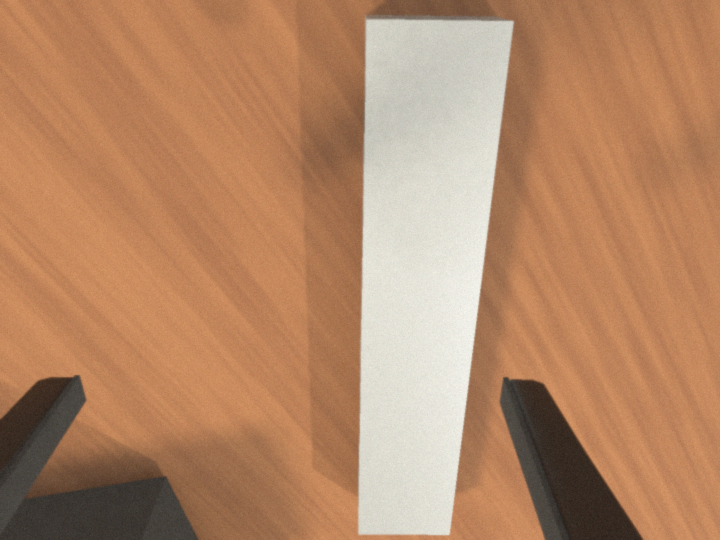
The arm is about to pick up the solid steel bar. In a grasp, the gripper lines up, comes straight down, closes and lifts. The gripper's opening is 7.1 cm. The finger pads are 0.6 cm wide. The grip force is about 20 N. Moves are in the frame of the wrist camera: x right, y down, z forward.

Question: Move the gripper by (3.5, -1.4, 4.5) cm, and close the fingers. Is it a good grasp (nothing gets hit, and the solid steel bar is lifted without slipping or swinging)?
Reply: Yes
